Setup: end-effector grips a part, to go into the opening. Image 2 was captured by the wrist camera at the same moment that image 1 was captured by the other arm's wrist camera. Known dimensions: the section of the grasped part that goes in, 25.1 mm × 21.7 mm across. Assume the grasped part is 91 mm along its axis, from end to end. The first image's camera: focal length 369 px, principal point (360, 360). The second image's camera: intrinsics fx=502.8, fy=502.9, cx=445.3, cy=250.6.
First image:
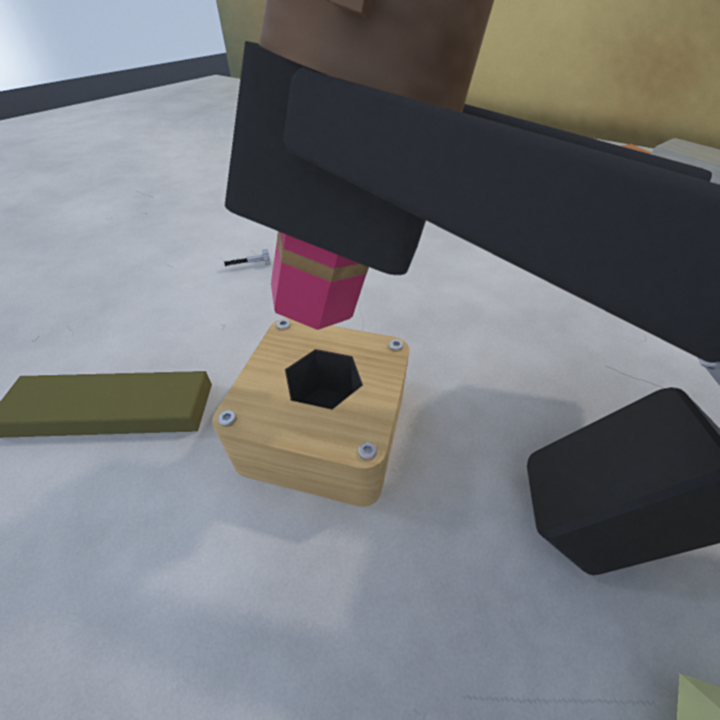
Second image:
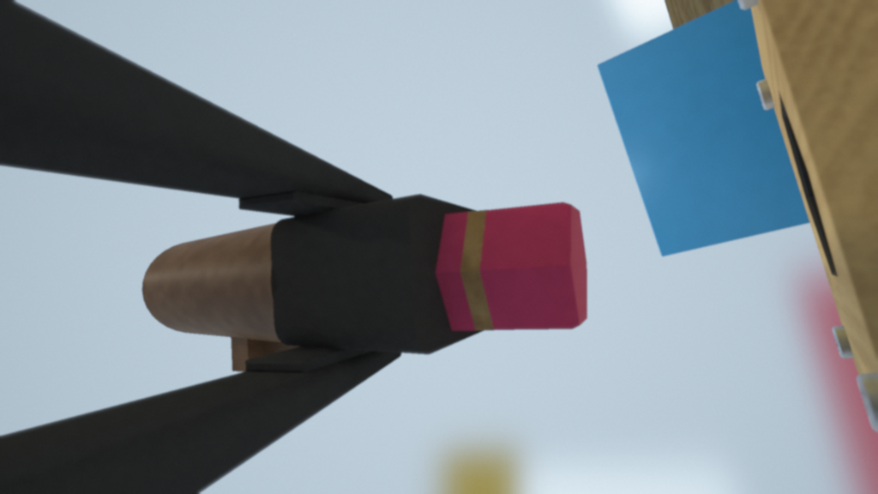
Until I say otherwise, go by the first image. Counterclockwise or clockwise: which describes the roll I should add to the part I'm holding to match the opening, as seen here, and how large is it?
Counterclockwise, 2°.
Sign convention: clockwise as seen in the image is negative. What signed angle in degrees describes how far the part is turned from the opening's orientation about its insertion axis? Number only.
-2
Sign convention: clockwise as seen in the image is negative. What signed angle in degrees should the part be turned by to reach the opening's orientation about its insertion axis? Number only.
2
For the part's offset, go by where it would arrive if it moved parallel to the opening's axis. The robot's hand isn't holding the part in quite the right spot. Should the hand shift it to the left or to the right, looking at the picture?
It should shift it to the right.
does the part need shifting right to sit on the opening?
yes
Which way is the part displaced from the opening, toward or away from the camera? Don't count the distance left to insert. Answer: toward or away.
toward
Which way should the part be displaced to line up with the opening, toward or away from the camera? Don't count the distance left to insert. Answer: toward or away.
away
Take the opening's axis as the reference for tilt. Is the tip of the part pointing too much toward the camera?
Yes
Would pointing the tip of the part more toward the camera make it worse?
Yes
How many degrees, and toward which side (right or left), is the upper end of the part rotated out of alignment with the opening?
16° to the right
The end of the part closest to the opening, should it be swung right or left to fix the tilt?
It should be swung right.
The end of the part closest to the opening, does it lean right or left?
It leans left.
